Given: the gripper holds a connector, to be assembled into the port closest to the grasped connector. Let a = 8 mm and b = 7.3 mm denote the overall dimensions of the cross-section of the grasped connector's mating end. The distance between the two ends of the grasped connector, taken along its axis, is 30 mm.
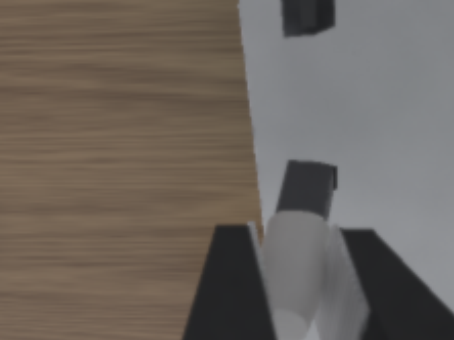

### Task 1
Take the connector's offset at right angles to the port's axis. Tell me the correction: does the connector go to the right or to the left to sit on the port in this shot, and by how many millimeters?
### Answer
To the right, 0.6 millimeters
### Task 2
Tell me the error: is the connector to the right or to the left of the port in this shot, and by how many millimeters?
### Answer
To the left, 0.6 millimeters
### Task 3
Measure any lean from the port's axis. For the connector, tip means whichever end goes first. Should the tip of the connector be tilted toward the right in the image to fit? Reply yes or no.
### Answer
no
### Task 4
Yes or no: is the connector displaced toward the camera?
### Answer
Yes
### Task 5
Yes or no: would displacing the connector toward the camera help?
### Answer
No
